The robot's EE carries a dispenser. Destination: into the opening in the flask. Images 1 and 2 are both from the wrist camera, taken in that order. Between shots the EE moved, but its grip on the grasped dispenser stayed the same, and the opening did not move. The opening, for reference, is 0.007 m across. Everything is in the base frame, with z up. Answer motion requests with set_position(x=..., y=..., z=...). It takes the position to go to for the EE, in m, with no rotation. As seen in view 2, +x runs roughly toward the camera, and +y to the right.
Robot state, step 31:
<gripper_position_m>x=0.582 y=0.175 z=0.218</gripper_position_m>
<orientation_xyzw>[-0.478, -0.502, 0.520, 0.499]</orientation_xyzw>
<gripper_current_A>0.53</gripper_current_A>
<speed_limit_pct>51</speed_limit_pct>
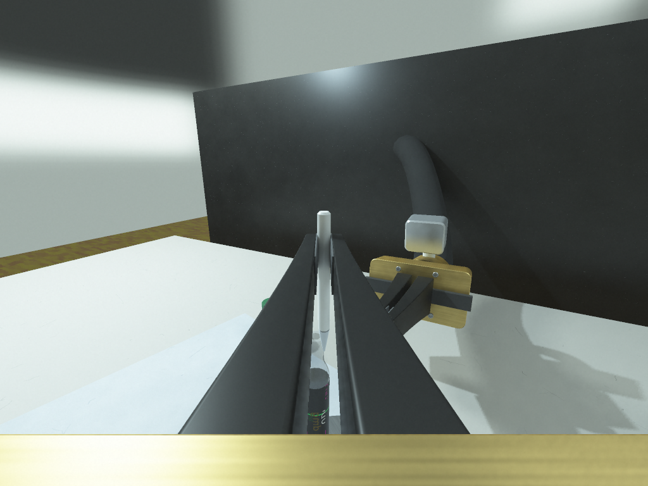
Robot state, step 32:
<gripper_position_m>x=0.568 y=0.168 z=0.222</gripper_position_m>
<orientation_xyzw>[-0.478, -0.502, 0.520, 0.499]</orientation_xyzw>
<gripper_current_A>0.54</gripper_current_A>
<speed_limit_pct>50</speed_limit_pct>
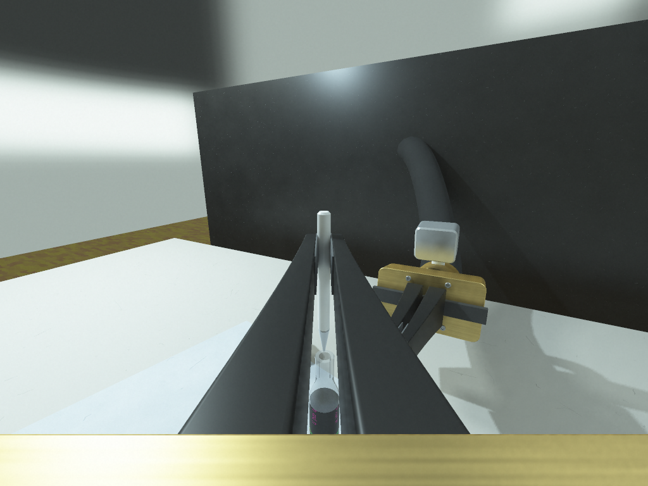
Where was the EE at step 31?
x=0.582 y=0.175 z=0.218
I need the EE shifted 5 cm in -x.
set_position(x=0.518, y=0.168, z=0.222)
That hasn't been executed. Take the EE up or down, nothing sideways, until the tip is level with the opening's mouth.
set_position(x=0.568, y=0.168, z=0.218)
